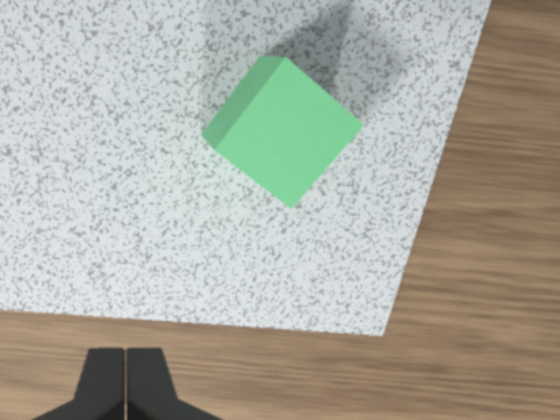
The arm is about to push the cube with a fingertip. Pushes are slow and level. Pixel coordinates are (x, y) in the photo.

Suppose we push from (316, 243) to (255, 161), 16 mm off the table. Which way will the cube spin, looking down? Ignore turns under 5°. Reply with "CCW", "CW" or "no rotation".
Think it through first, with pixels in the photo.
In the photo, it goes mostly up.
The center of mass is at (274, 130).
The push's line passes left of the center of mass.
Pushing up, left of the center of mass, turns it clockwise.
Answer: CW
